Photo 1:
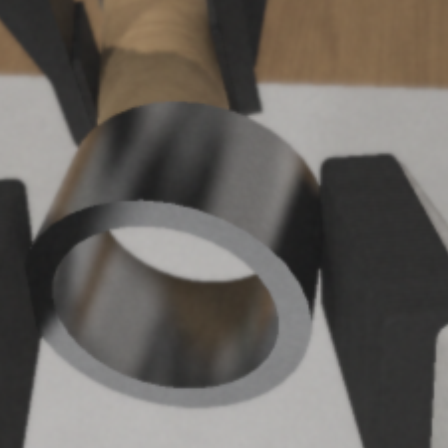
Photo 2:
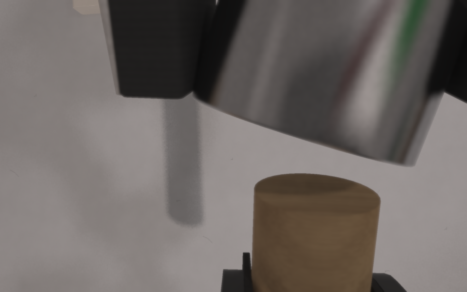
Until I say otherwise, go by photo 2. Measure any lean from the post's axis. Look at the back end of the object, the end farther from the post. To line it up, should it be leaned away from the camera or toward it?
Toward it
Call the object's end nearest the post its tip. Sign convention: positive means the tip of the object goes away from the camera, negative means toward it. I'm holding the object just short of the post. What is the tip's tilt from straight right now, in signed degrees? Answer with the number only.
-6
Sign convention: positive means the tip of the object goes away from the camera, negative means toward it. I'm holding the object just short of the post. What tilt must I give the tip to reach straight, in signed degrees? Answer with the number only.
6
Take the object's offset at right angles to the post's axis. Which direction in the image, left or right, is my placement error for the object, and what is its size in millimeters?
Left, 3.6 mm
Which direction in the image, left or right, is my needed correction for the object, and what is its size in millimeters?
Right, 3.6 mm
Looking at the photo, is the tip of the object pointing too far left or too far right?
It's pointing too far left.
